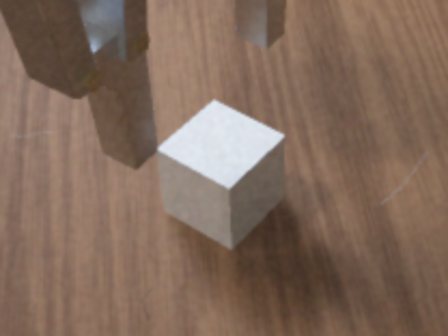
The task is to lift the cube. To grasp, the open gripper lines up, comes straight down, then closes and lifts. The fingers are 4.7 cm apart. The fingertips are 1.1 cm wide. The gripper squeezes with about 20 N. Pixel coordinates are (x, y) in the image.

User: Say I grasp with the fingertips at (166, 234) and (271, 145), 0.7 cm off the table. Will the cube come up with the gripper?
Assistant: Yes
